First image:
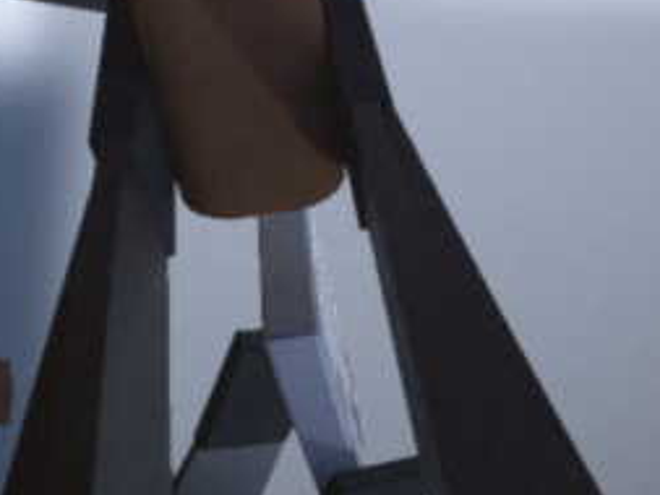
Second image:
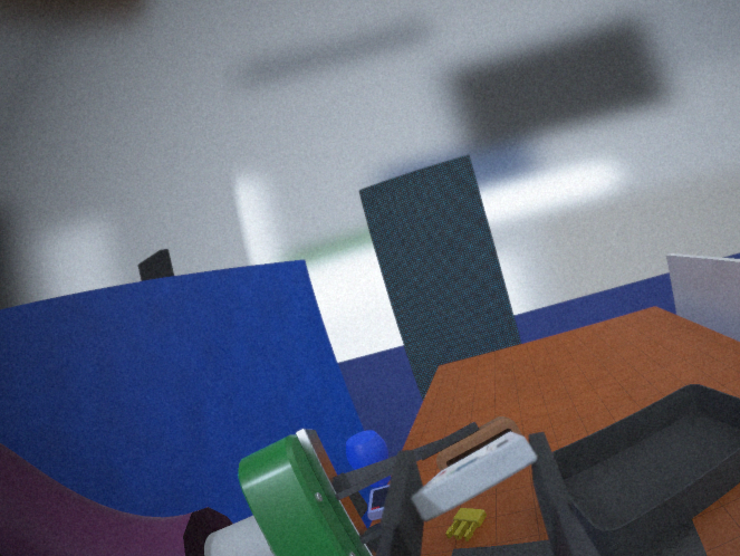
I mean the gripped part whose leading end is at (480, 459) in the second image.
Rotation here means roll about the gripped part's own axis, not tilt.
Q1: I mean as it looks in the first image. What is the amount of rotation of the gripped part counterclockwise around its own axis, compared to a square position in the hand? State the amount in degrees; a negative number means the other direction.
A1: -22.5
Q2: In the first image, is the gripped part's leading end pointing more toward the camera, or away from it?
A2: Toward
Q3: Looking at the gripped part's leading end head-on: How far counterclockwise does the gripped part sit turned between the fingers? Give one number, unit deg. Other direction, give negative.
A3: -22.5
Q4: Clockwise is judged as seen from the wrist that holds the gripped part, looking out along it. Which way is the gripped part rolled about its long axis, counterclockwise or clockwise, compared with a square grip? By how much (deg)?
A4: Counterclockwise, 22.5°
